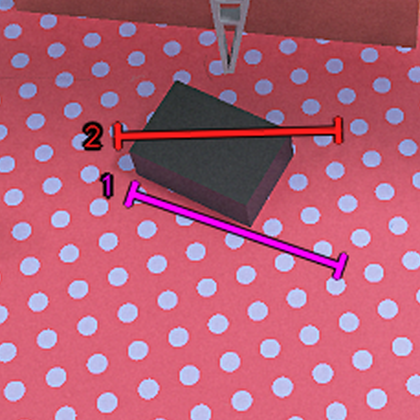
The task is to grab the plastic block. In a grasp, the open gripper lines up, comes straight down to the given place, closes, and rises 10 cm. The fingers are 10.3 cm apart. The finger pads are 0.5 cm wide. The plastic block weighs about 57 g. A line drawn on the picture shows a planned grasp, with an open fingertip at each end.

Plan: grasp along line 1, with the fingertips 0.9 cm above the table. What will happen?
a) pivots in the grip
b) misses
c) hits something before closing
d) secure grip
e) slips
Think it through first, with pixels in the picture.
Open fingertips: (131, 193) and (340, 266)
Way in: clear.
Between the pads: nothing. They close 0.4 cm to the side of it.
Answer: b
